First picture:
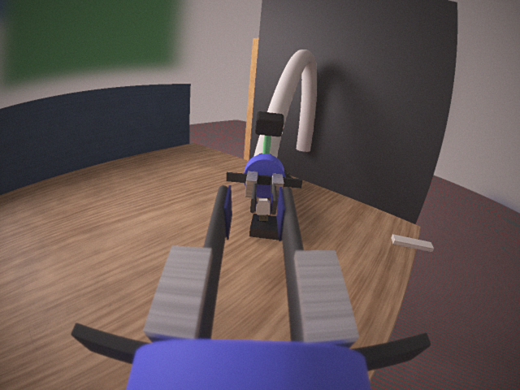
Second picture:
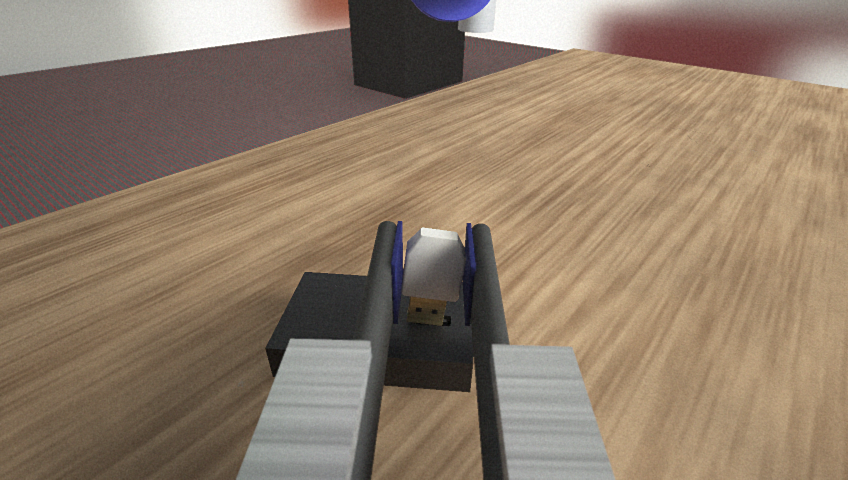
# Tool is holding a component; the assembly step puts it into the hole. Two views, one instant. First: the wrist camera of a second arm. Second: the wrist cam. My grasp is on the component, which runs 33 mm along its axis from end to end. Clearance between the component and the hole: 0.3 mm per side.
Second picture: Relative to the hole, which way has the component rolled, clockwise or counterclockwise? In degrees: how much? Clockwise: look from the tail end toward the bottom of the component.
counterclockwise, 3°
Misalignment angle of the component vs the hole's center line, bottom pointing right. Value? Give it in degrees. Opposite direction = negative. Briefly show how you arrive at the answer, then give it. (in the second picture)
Bottom at (424, 319)
30 mm back along its center line: (437, 243)
If it were straight, that would be at (425, 246)
The difference has a component of 12.1 px right
At about 3.29 px/mm, that's 12.1 / 3.29 = 3.7 mm
Its tail end leans asin(3.7 / 30) = 7° that way, so its bottom points left
Answer: -7
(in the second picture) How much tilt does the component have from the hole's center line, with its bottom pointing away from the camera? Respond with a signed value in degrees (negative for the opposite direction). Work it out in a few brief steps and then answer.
Bottom at (424, 319)
30 mm back along its center line: (437, 243)
If it were straight, that would be at (425, 246)
The difference has a component of 4.7 px away from the camera
At about 1.85 px/mm, that's 4.7 / 1.85 = 2.5 mm
Its tail end leans asin(2.5 / 30) = 5° that way, so its bottom points toward the camera
Answer: -5
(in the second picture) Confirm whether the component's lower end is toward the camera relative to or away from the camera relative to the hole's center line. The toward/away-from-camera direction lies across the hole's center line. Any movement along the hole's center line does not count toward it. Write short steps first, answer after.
The second picture: bottom at (424, 319), hole at (432, 319)
The first picture: bottom at (263, 220), hole at (261, 220)
Let g be the gap along the axis, d the offset away from the second picture's camera, and s the offset to the right in the second picture
s ≈ -2.7 mm
In the second picture it looks -0.1 mm out along the axis: 0.72 g + 0.69 d + 0.01 s = -0.1
In the first picture it looks 1.6 mm out along the axis: 0.85 g - 0.53 d - 0.02 s = 1.6
Solving: g = 1.1 mm, d = -1.2 mm
Answer: toward
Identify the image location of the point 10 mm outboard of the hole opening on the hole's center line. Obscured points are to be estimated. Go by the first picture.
(262, 214)
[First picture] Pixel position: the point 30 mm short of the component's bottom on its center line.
(263, 201)
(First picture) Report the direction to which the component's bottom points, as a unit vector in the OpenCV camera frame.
[0.05, 0.86, 0.51]
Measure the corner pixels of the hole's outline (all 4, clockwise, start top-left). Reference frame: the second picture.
(415, 313), (451, 316), (450, 326), (413, 323)
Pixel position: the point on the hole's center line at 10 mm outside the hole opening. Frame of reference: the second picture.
(433, 297)
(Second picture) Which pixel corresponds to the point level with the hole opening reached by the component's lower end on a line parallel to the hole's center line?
(424, 322)
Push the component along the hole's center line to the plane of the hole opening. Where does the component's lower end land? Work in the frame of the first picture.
(263, 220)
